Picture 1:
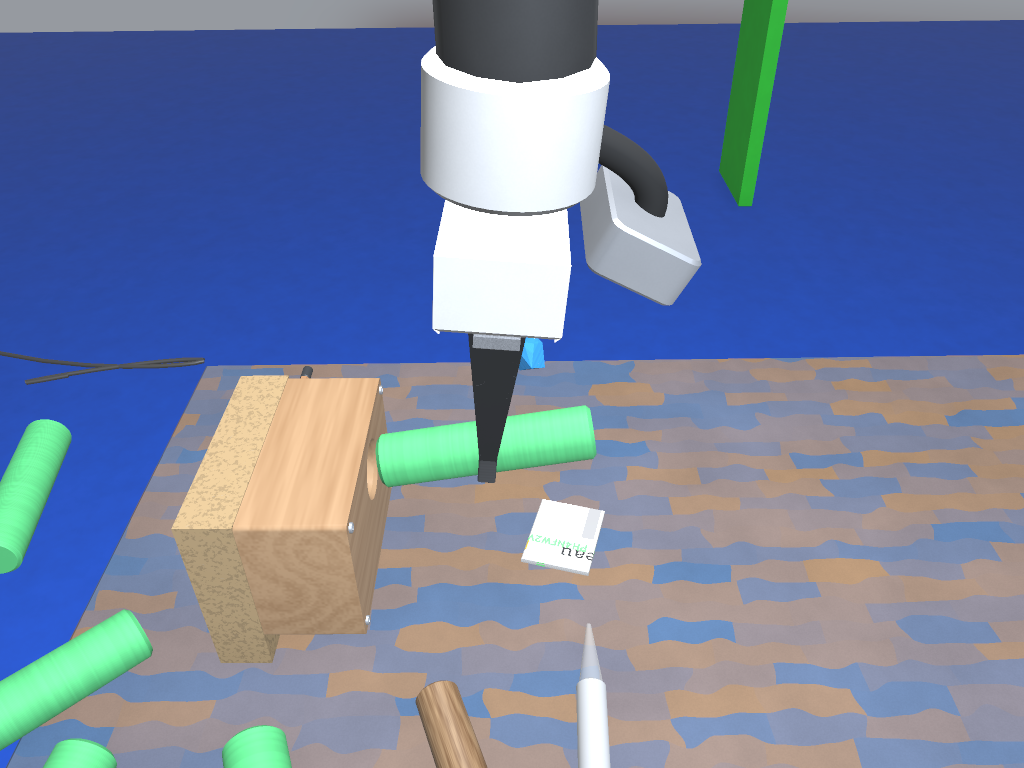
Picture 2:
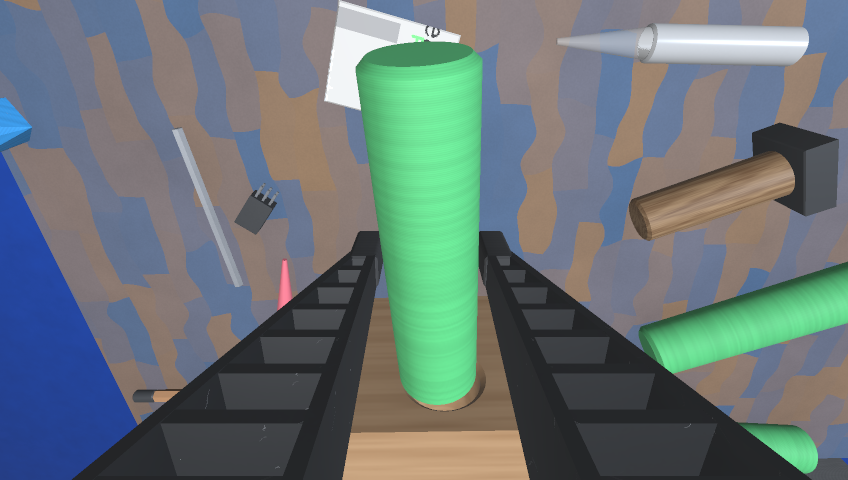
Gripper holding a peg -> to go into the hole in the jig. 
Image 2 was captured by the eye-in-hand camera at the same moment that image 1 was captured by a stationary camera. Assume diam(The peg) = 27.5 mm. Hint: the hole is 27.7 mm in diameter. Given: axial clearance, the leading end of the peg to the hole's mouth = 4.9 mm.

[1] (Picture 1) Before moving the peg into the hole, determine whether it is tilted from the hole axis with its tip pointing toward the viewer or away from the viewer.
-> Away
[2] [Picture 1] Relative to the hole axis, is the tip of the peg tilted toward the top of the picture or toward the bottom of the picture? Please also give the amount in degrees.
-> Down, 8 deg
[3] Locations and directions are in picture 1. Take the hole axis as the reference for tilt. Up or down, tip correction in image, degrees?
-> Up 8°
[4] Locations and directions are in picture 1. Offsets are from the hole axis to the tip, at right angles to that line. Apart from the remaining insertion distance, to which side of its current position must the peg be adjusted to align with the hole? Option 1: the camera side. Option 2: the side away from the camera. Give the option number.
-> 2
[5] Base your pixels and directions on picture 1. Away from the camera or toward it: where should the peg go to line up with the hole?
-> Away from it
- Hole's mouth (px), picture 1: x=372, y=469
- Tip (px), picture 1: x=381, y=461
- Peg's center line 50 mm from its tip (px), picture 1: x=477, y=447
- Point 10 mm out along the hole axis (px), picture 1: x=391, y=468
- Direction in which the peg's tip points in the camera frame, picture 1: [-0.99, 0.14, 0.06]
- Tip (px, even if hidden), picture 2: x=437, y=374
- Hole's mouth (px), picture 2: x=443, y=377
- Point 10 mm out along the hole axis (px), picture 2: x=443, y=356
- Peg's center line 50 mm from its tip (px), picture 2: x=431, y=267
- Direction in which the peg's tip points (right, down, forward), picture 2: [0.06, 0.81, 0.58]
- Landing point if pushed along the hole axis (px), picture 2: x=438, y=384
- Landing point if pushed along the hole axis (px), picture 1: x=372, y=461
